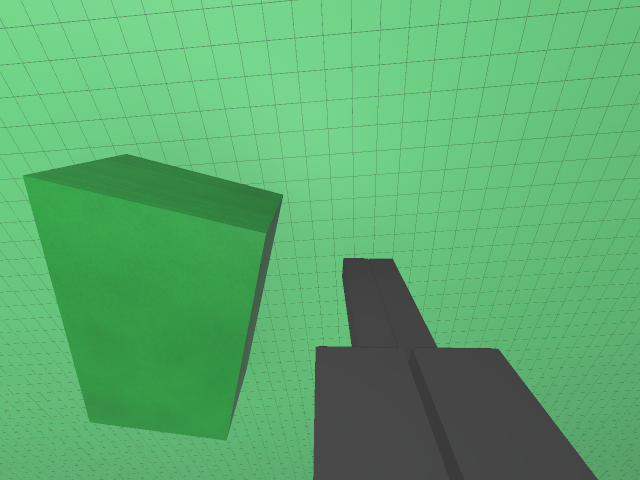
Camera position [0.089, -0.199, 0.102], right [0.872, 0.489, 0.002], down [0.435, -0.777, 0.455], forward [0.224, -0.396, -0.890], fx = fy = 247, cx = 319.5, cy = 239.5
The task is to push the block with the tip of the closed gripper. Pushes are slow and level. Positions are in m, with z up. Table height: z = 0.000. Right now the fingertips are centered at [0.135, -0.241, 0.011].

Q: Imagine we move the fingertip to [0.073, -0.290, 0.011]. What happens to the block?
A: It slides, and turns counterclockwise by about 20° (seen from above).

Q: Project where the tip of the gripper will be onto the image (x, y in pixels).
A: [192, 288]

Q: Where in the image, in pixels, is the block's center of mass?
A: [182, 313]

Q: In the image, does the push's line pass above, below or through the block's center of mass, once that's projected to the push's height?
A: Above it
